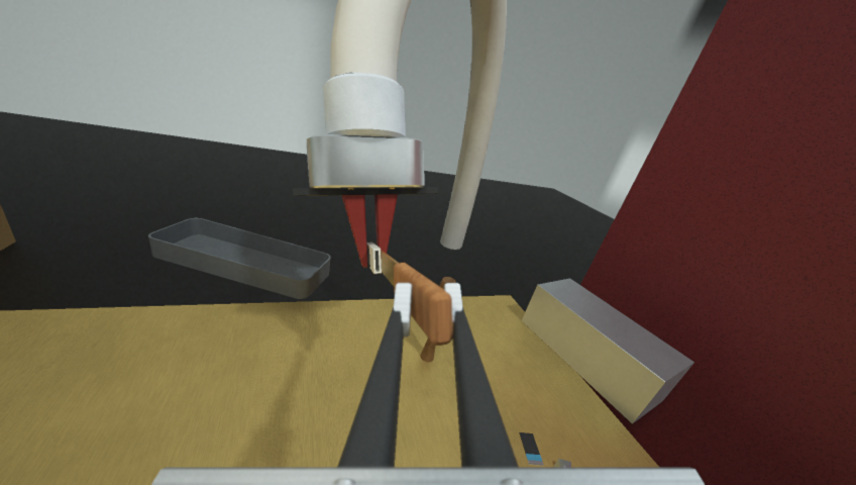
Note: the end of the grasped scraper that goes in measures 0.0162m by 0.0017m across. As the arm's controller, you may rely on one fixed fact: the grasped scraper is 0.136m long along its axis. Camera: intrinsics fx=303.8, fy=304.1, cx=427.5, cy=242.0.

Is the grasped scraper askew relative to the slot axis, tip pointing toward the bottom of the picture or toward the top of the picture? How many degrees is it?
0°
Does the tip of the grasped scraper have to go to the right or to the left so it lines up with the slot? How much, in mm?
1 mm left
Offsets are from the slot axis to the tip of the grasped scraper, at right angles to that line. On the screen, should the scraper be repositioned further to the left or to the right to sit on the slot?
It should be repositioned further to the left.
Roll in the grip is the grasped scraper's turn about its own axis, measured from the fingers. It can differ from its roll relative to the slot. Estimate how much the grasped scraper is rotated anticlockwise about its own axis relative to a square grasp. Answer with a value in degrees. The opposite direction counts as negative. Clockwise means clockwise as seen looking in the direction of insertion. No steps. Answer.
+2
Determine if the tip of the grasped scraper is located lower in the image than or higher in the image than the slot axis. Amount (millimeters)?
2 mm higher
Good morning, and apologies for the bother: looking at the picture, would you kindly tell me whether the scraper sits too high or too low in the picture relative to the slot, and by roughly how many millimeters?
Too high, by 2 mm
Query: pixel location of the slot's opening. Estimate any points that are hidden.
(377, 261)
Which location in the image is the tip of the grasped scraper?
(381, 261)
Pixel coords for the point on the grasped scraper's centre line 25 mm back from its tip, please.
(387, 266)
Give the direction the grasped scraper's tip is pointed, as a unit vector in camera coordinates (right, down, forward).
[-0.30, -0.09, 0.95]
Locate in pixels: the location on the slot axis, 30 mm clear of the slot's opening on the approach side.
(383, 267)
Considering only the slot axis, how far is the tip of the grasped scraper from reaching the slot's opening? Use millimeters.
Hard to tell from nearly end-on: roughly 0 to 21 mm. A look from the side would help.
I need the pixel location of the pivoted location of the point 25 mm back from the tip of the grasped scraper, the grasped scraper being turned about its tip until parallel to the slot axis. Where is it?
(387, 266)
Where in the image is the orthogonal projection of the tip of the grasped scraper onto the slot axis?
(379, 264)
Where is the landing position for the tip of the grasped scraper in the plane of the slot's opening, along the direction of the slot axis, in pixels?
(378, 258)
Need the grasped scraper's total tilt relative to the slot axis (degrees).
0
